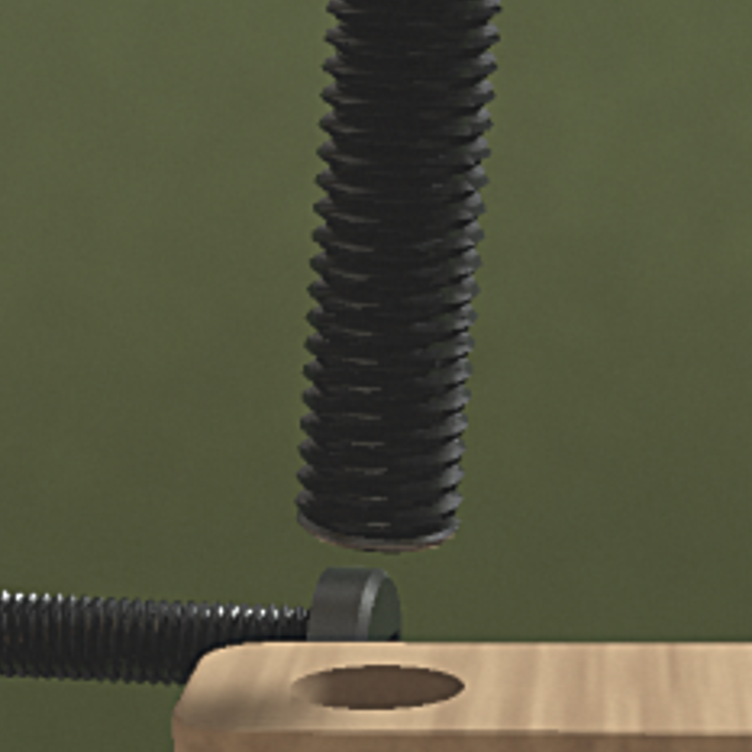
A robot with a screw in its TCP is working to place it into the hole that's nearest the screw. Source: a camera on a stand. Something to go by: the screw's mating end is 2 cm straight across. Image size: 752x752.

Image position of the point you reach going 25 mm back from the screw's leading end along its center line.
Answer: (391, 321)

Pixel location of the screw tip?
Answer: (376, 526)

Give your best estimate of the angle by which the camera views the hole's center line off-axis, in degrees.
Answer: 75

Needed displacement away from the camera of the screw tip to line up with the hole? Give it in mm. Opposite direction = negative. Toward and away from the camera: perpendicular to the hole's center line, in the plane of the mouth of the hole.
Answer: -1

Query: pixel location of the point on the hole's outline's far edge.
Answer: (376, 665)

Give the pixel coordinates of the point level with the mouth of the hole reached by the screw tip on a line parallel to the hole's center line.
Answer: (379, 685)

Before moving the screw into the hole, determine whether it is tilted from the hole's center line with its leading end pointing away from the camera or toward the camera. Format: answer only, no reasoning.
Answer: away

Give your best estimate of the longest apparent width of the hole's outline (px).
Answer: 174

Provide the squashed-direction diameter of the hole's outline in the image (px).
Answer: 45

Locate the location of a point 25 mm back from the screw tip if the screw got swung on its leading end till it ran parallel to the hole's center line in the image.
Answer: (372, 315)

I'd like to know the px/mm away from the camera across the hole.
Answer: 2.1

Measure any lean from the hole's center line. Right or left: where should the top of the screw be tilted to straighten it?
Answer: left

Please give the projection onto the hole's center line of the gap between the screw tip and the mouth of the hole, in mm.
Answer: 19

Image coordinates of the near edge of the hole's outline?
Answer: (377, 710)
